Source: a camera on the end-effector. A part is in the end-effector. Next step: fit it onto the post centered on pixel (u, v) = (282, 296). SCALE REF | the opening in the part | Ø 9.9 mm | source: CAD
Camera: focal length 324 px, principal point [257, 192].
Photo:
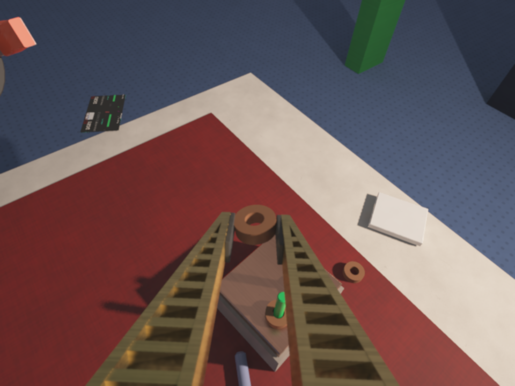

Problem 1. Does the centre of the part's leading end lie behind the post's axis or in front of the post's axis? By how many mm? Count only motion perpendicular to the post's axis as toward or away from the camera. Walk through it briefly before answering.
Leading end at [256, 229], post at [282, 296]
Gap along the axis ≈ 87.1 mm
Pushed straight on, it lands at [252, 291]
Its miss has a component of 0.3 px away from the viewer
Scale that way ≈ 1.34 px/mm
Offset = 0.3 / 1.34 = 0.2 mm
So: Behind, 0.2 mm

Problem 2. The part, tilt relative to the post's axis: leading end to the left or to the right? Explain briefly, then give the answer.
Leading end at [256, 229]
10 mm back along its center line: [254, 215]
If it were straight, that would be at [256, 219]
The difference has a component of 3.1 px to the left
At about 2.0 px/mm, that's 3.1 / 2.0 = 1.6 mm
Its top leans asin(1.6 / 10) = 9° that way, so its leading end points to the right
So: Right

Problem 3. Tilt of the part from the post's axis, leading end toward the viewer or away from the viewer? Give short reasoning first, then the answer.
Leading end at [256, 229]
10 mm back along its center line: [254, 215]
If it were straight, that would be at [256, 219]
The difference has a component of 3.5 px away from the viewer
At about 1.69 px/mm, that's 3.5 / 1.69 = 2.1 mm
Its top leans asin(2.1 / 10) = 12° that way, so its leading end points toward the viewer
So: Toward
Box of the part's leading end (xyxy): [235, 215, 276, 245]
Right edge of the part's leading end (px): [276, 230]
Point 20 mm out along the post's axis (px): [285, 286]
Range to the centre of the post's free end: 24.8 cm
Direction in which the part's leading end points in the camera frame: [0.09, 0.77, 0.63]
